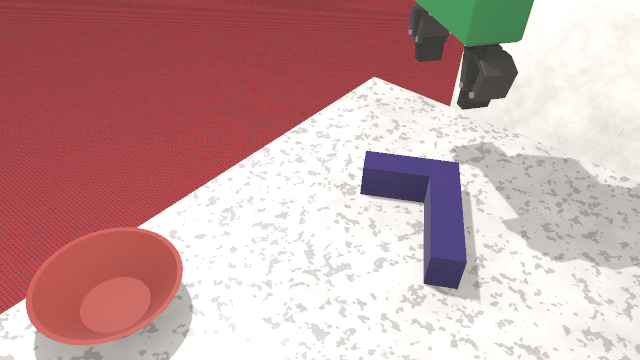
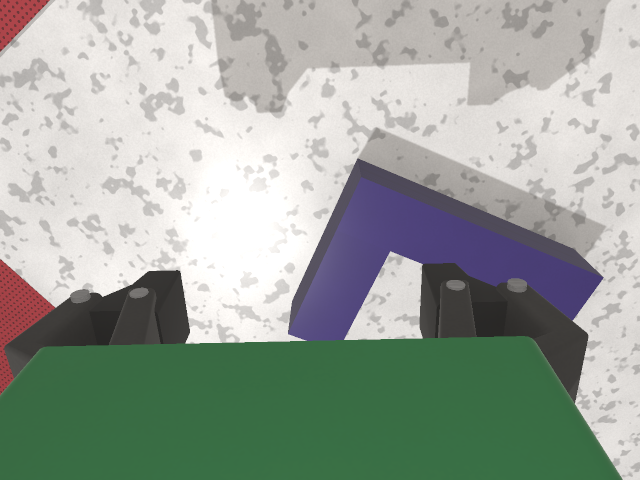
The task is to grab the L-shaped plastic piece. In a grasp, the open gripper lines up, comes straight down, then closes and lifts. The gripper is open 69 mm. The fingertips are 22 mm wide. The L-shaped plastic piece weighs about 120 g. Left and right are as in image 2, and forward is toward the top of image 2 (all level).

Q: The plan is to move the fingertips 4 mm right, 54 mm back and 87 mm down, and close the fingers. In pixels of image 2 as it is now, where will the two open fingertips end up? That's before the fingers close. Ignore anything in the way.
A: (249, 308) and (390, 304)

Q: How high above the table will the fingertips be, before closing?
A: 15 mm

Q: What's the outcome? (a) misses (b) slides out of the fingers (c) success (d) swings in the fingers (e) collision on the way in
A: c

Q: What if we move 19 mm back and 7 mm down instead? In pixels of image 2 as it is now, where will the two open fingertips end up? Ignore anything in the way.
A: (197, 343) and (412, 338)

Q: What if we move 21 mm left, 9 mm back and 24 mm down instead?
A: (145, 288) and (344, 283)
